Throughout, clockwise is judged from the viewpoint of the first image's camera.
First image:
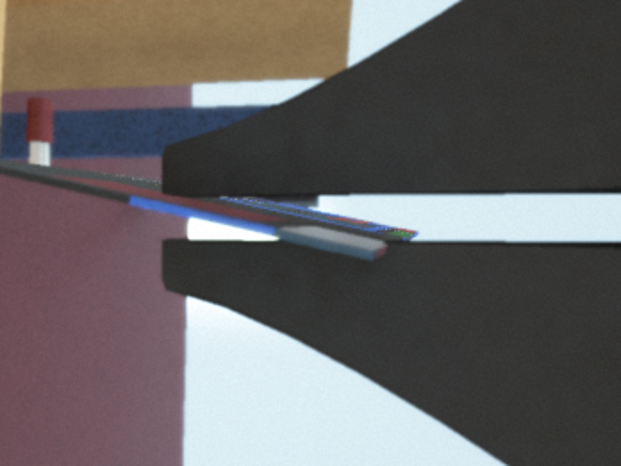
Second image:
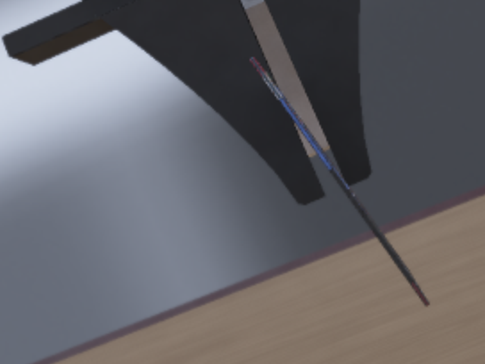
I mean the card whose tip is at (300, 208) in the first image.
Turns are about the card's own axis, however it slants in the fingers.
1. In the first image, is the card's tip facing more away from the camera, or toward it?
Away
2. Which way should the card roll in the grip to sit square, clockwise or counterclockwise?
Counterclockwise
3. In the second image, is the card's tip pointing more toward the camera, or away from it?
Toward
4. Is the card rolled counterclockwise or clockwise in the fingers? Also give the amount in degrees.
Clockwise, 12°
